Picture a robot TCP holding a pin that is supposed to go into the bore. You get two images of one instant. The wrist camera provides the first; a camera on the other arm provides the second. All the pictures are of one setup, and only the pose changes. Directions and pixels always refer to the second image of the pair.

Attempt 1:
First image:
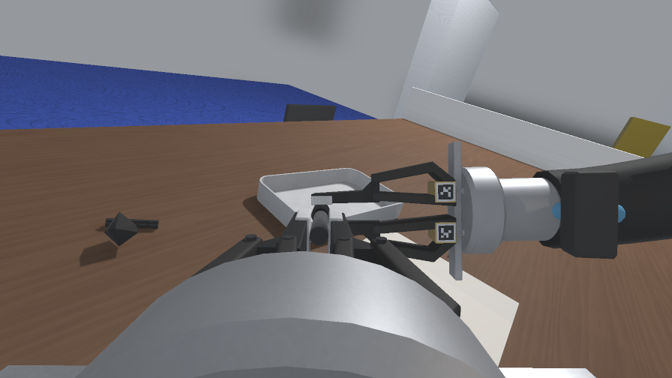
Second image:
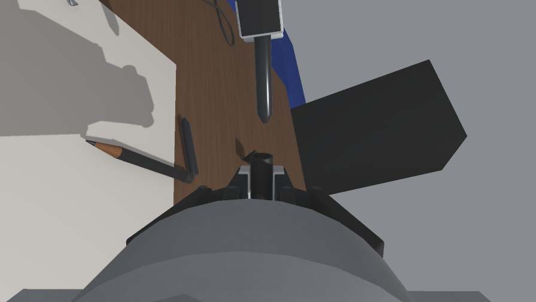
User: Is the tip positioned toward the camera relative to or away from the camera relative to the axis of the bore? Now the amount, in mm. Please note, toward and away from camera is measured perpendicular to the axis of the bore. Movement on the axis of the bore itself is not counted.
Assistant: Toward, 0.9 mm
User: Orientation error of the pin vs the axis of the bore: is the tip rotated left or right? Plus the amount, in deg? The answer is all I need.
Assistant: Right, 2°
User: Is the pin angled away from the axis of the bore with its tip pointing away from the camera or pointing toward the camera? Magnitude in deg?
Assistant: 0°
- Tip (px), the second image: (265, 123)
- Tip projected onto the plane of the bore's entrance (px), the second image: (264, 156)

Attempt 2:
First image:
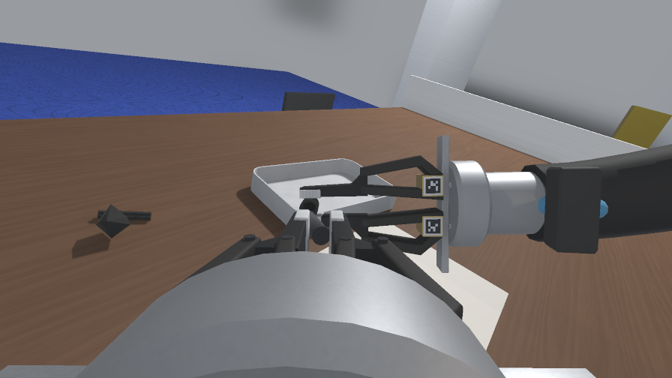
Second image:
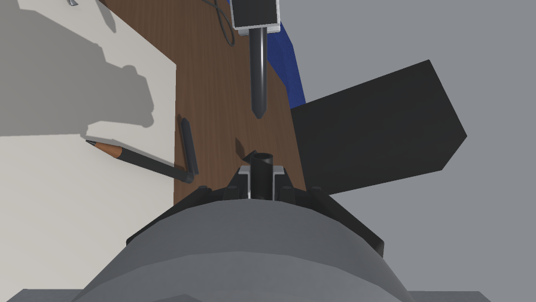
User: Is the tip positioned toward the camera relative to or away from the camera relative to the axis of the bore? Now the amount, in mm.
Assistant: Toward, 0.2 mm
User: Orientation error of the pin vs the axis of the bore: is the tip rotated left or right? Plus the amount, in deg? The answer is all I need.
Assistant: Right, 1°
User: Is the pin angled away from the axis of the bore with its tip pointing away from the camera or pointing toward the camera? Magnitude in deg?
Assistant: Away, 10°
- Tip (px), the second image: (259, 118)
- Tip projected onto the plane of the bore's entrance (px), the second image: (259, 156)

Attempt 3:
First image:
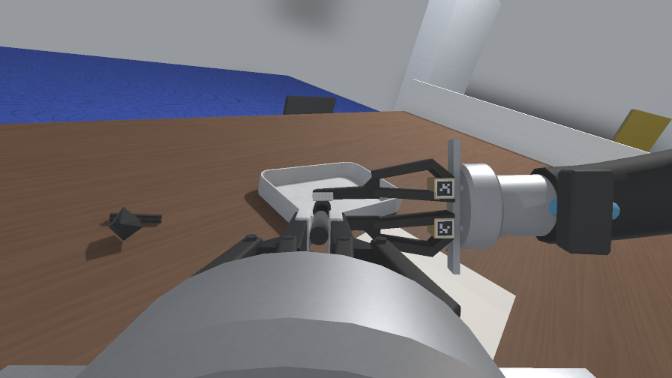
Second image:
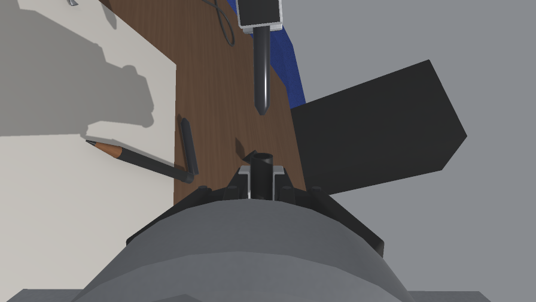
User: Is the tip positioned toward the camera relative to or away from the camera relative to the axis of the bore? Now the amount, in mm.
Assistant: Away, 0.2 mm
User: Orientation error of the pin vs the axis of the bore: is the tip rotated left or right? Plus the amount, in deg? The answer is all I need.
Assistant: Right, 1°
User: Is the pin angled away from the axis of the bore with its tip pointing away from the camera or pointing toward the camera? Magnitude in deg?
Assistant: 0°
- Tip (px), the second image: (262, 115)
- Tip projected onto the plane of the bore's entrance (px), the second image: (262, 155)

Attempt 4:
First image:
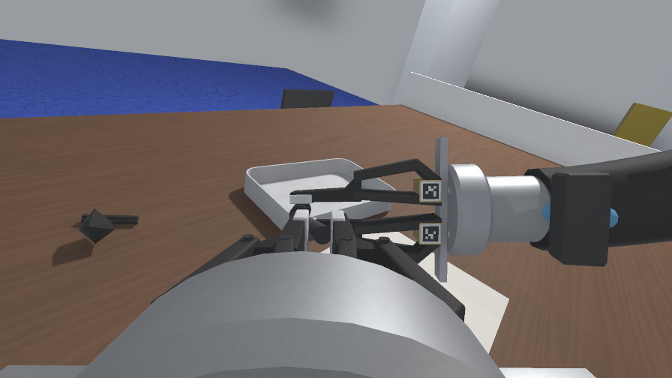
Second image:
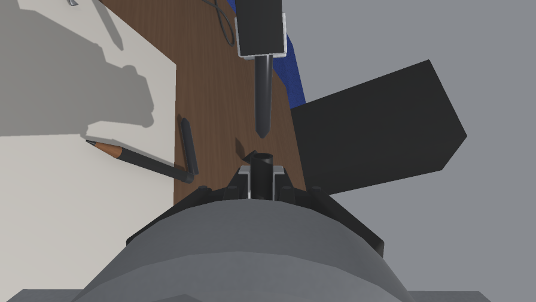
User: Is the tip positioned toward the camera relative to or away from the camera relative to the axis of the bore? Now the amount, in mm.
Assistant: 0.0 mm
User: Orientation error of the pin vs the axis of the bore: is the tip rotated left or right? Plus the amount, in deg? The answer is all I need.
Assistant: Left, 1°
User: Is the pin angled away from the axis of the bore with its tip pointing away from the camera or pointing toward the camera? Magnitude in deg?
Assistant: Away, 18°
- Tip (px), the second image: (262, 137)
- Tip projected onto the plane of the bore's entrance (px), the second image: (262, 156)

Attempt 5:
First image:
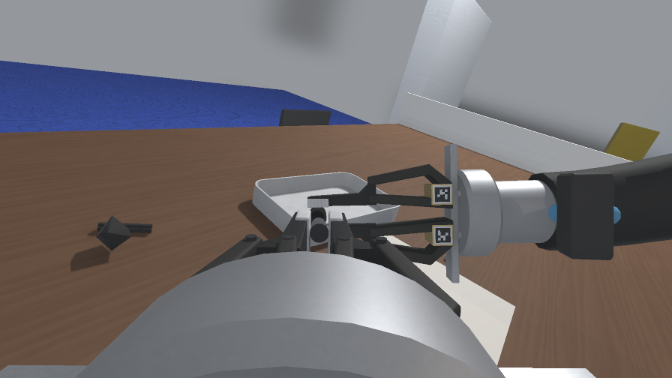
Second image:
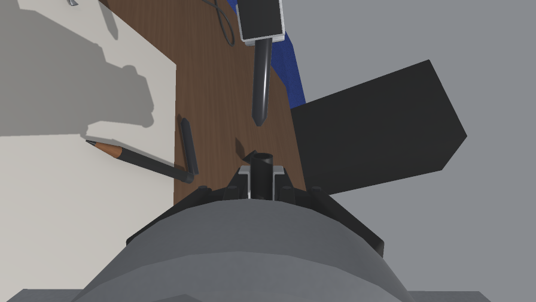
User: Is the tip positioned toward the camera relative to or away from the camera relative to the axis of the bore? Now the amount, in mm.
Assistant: Toward, 1.3 mm
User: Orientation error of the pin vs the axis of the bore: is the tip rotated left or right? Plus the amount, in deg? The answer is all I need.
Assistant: Left, 3°
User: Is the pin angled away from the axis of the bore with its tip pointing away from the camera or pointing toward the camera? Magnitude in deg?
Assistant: Away, 1°
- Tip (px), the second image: (258, 125)
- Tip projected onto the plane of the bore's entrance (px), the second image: (258, 156)

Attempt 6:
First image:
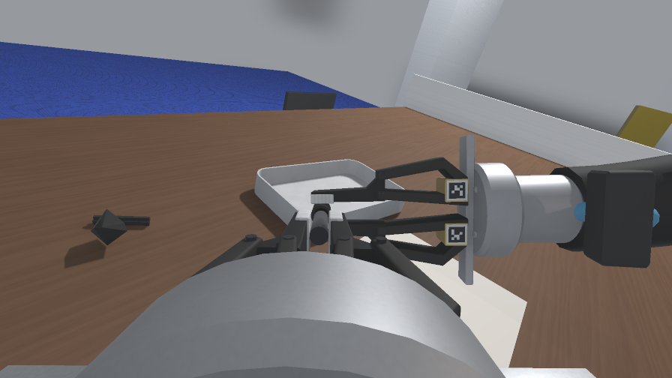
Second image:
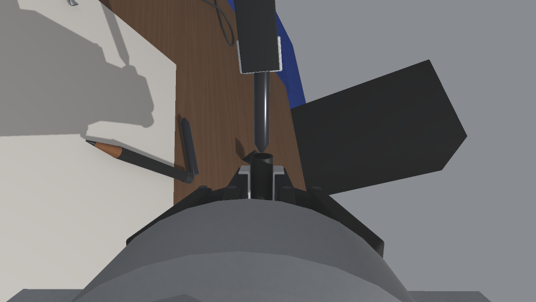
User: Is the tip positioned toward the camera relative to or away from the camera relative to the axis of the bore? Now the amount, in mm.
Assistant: 0.0 mm
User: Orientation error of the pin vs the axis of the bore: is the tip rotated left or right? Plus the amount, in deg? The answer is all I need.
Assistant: 0°
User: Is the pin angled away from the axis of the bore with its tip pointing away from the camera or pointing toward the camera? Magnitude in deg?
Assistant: 0°
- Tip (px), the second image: (261, 151)
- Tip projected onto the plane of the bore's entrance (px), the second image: (261, 156)
